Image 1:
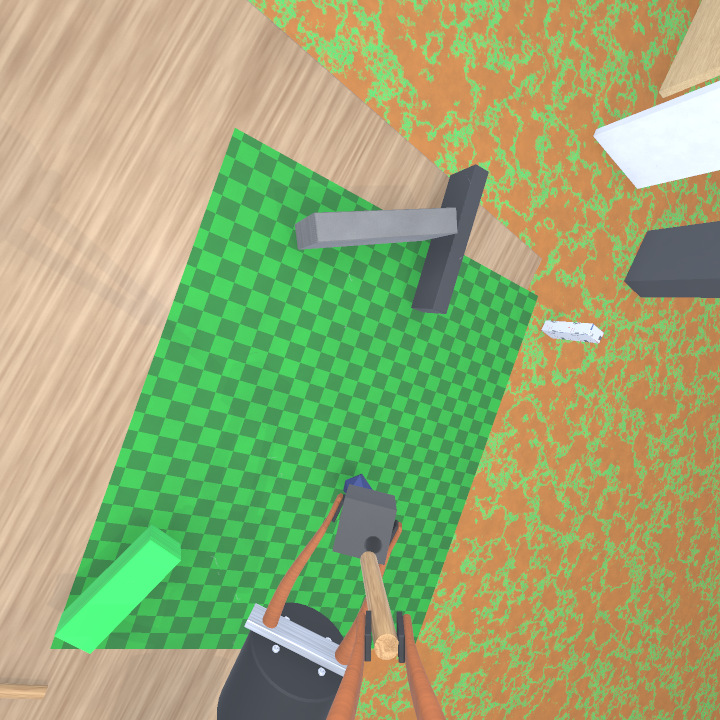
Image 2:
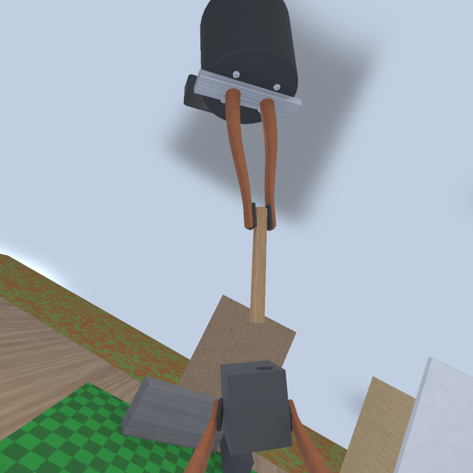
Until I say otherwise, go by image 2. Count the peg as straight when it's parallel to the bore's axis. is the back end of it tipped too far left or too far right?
right
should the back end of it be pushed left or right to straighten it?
left
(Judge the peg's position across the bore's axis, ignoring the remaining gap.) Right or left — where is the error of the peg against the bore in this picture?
Left
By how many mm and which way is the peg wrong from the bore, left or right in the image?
2.6 mm left
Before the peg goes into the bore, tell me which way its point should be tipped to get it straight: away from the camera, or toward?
Away
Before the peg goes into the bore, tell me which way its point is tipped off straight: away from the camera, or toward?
Toward
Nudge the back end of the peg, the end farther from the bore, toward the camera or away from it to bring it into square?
Toward the camera
